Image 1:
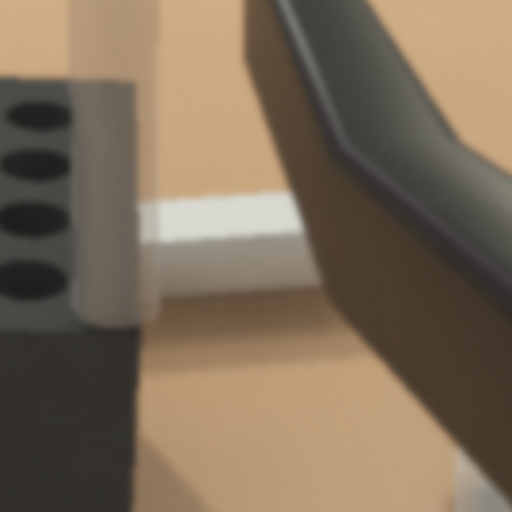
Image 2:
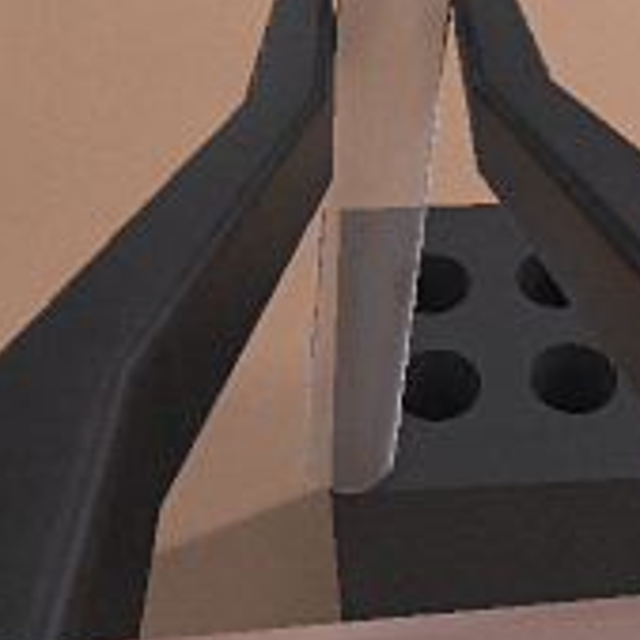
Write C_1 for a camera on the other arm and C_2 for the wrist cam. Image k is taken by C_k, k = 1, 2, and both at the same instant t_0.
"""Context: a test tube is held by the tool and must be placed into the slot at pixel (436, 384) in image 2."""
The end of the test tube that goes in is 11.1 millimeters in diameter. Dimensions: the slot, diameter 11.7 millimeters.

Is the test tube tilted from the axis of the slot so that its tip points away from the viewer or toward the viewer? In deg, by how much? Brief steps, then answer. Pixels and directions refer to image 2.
Tip at (348, 458)
50 mm back along its center line: (382, 123)
If it were straight, that would be at (324, 137)
The difference has a component of 13.9 px away from the viewer
At about 6.19 px/mm, that's 13.9 / 6.19 = 2.2 mm
Its top leans asin(2.2 / 50) = 3° that way, so its tip points toward the viewer
=> toward, 3 degrees

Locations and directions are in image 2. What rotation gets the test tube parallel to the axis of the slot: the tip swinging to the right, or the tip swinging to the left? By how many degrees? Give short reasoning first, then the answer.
Tip at (348, 458)
50 mm back along its center line: (382, 123)
If it were straight, that would be at (324, 137)
The difference has a component of 58.3 px to the right
At about 9.9 px/mm, that's 58.3 / 9.9 = 5.9 mm
Its top leans asin(5.9 / 50) = 7° that way, so its tip points to the left
=> right, 7 degrees

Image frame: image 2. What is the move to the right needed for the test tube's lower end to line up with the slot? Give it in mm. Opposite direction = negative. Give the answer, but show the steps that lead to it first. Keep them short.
Tip at (348, 458), slot at (436, 384)
Gap along the axis ≈ 1.9 mm
Pushed straight in, it lands at (349, 468)
Its miss has a component of 91.2 px to the left
Scale that way ≈ 7.92 px/mm
Offset = 91.2 / 7.92 = 11.5 mm
=> 11.5

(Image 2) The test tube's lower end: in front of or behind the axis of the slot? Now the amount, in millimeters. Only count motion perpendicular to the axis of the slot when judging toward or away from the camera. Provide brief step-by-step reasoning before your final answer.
Image 2: tip at (348, 458), slot at (436, 384)
Image 1: tip at (116, 312), slot at (27, 280)
Let g be the gap along the axis, d the offset away from image 2's camera, and s the offset to the right in image 2
s ≈ -11.5 mm
In image 2 it looks -8.3 mm out along the axis: 0.64 g + 0.77 d + 0.04 s = -8.3
In image 1 it looks -3.9 mm out along the axis: 0.88 g + 0.48 s = -3.9
Solving: g = 1.8 mm, d = -11.7 mm
=> in front, 11.7 mm
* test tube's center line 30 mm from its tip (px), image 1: (114, 94)
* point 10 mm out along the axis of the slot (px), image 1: (28, 214)
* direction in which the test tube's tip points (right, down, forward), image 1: [0.02, 0.97, 0.24]
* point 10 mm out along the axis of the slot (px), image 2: (435, 331)
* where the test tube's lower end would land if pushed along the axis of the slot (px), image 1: (116, 325)

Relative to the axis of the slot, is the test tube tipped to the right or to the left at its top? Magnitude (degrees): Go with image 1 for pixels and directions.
left, 3 degrees

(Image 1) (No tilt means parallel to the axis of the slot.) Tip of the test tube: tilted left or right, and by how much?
Right by 3°

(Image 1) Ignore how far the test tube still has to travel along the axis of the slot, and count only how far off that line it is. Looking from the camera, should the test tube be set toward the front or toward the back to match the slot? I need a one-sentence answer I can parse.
It should be set toward the back.

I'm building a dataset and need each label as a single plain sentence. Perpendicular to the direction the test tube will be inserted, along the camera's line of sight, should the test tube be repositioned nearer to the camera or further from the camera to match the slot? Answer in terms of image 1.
It should be repositioned further from the camera.

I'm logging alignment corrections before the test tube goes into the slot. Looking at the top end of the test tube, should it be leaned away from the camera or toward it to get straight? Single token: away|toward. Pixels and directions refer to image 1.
toward

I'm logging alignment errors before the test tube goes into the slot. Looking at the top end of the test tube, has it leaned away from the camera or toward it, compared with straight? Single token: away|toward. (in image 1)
away
